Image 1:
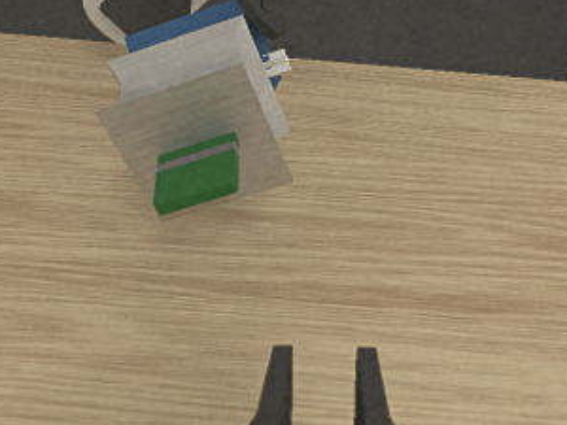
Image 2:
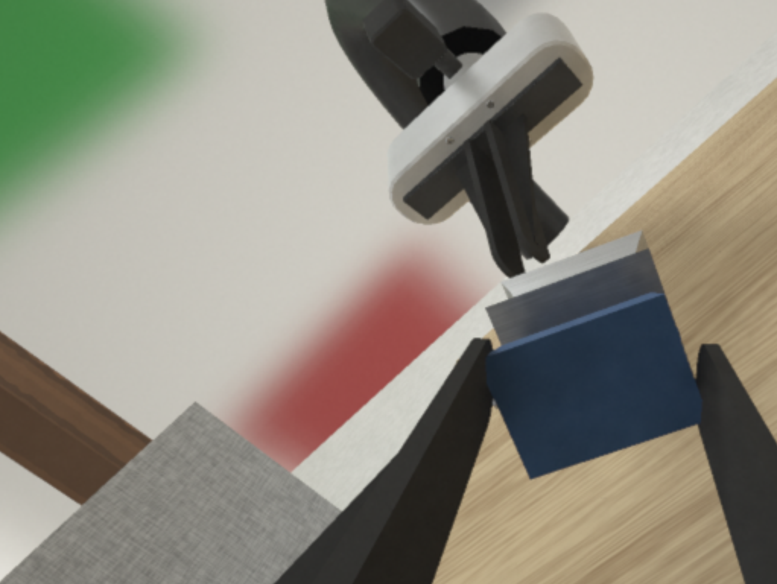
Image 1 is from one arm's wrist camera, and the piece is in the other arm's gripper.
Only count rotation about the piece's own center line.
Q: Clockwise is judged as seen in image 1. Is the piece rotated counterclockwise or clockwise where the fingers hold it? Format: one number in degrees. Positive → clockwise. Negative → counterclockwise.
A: +22

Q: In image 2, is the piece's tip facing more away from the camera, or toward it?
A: Away

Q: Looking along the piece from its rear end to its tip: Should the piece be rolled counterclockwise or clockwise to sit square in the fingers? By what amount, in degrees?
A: Clockwise, 22°

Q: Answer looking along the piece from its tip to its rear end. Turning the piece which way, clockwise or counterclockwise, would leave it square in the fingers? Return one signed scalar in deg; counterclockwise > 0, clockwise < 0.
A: +22

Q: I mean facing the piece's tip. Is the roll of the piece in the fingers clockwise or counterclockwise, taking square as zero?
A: Clockwise
